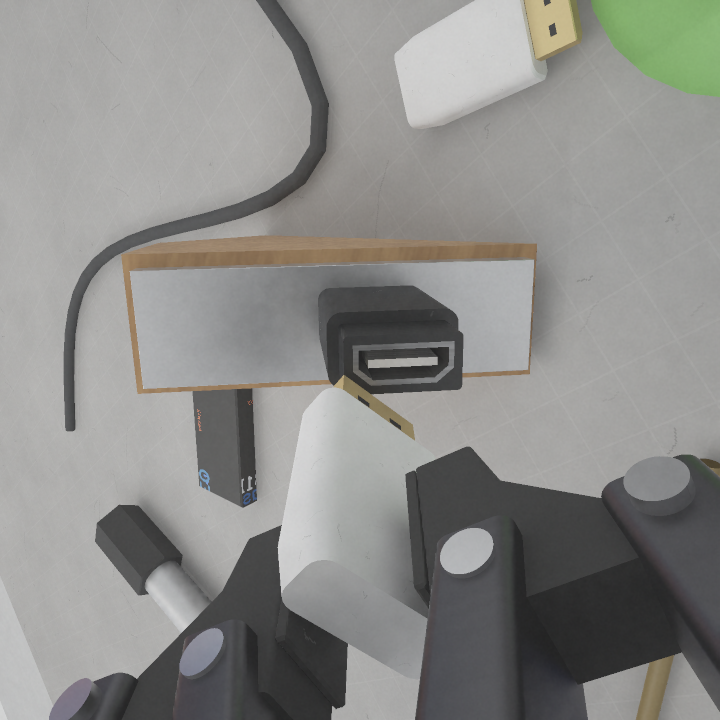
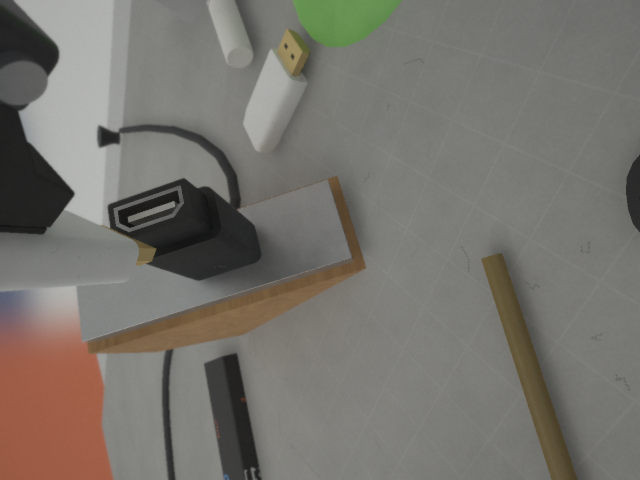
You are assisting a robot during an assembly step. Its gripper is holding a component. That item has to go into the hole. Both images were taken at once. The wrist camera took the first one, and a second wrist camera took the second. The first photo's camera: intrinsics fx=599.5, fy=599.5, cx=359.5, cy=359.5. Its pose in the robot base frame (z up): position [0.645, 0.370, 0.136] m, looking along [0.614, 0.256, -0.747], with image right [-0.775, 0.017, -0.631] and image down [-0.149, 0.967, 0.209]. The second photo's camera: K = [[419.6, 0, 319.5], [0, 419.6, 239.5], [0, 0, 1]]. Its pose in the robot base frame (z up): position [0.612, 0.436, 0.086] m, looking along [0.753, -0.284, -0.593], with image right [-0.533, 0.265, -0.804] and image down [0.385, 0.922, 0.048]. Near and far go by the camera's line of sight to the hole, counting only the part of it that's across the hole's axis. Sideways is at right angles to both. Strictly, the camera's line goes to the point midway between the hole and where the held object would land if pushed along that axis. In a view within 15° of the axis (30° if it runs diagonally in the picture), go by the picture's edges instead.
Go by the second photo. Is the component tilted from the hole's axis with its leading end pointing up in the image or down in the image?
up
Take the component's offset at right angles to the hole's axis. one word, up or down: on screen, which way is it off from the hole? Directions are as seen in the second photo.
down
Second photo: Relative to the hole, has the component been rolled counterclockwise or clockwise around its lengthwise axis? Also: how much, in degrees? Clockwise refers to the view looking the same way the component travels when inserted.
clockwise, 39 degrees
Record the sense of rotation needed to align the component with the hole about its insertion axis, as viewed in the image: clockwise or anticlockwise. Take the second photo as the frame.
anticlockwise
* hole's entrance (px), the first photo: [404, 363]
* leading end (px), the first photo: [369, 409]
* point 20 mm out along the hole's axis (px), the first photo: [433, 404]
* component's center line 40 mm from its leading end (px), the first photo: [373, 610]
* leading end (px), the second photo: [126, 246]
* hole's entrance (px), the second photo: [149, 210]
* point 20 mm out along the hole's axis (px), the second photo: [82, 174]
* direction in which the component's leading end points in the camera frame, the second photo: [0.25, 0.05, 0.97]
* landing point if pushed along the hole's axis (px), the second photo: [129, 248]
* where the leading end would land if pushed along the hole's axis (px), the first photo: [369, 406]
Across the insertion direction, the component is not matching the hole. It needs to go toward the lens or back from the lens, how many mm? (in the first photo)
Toward the lens, 3.6 mm.
